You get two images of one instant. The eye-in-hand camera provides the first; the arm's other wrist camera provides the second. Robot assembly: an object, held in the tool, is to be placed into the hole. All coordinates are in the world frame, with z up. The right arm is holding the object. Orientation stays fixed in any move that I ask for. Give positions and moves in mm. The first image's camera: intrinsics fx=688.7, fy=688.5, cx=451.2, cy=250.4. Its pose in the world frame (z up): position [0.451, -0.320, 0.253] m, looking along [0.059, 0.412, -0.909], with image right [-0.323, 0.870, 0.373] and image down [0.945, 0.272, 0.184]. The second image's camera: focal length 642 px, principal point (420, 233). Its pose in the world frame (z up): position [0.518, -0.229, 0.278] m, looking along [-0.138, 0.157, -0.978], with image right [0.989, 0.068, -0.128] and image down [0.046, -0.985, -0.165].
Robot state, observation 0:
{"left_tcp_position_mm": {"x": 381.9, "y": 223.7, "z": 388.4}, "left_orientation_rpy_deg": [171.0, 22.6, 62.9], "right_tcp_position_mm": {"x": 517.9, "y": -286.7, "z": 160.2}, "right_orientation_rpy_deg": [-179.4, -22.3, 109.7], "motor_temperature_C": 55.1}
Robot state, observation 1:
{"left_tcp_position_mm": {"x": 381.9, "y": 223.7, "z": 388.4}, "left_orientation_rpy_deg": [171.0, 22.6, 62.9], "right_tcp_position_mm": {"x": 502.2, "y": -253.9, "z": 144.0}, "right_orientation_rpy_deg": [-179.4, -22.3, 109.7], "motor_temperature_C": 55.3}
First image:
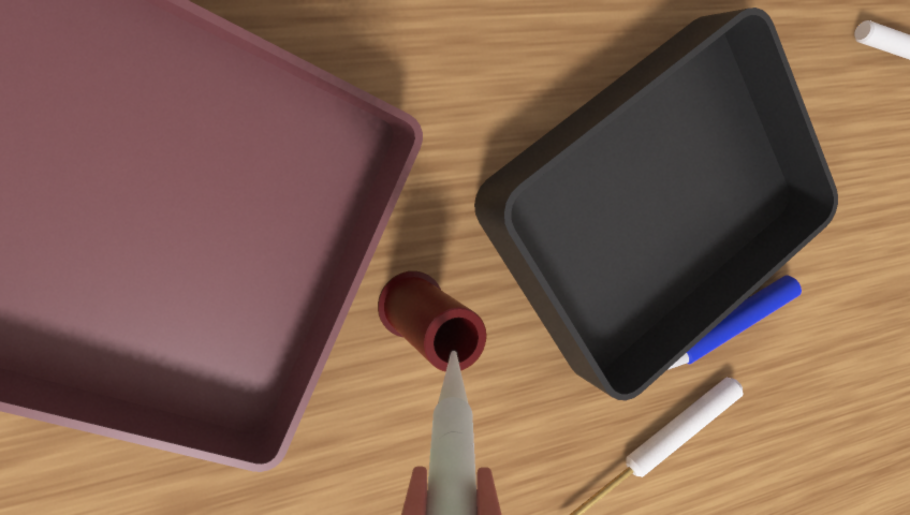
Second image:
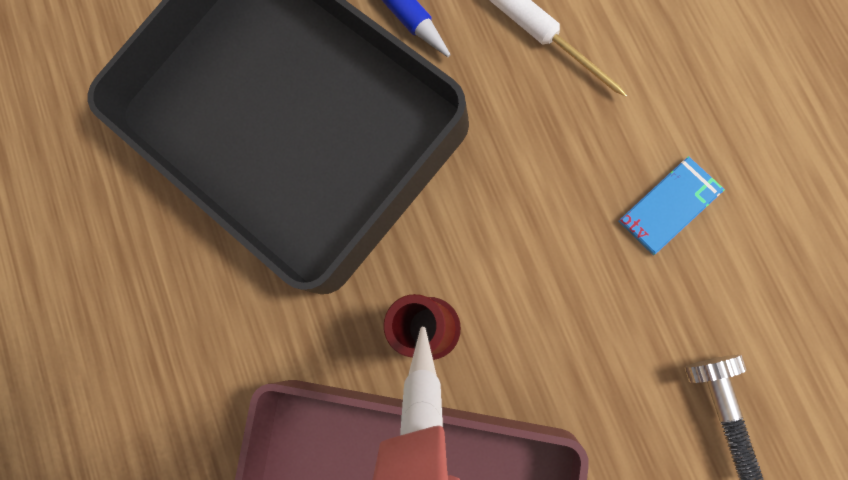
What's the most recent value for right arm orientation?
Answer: [-179.4, -22.3, 109.7]

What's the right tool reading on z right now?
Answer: 144.0 mm

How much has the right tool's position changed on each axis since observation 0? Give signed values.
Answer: {"x": -15.7, "y": 32.8, "z": -16.2}
